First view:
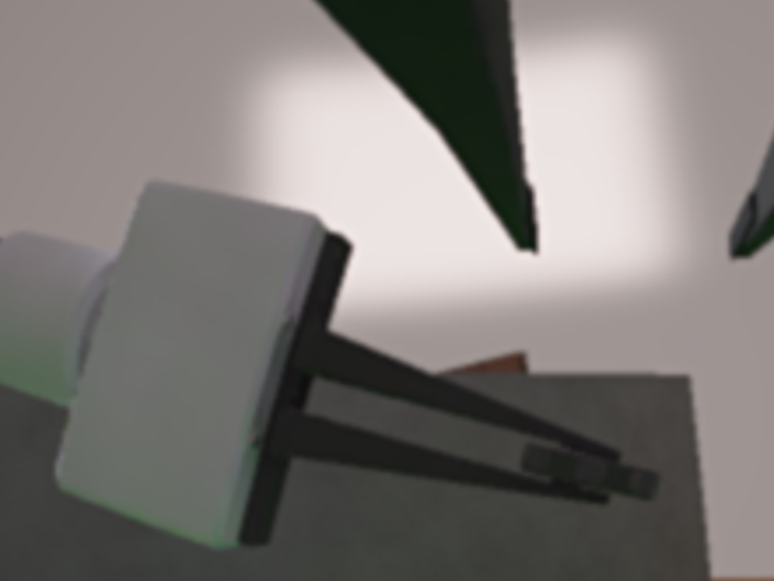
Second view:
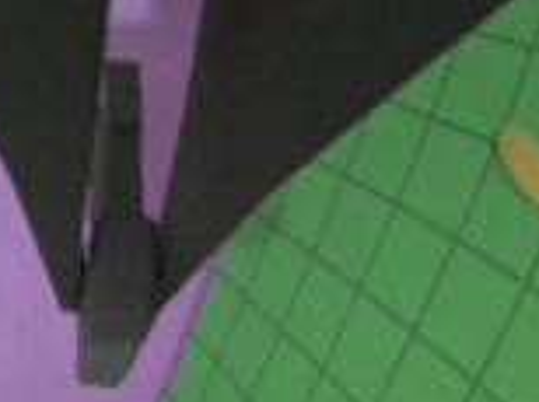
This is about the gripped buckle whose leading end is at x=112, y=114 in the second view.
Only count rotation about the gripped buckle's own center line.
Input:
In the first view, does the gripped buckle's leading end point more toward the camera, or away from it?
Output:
Toward
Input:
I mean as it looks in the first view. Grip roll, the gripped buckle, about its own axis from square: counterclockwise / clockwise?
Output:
Counterclockwise
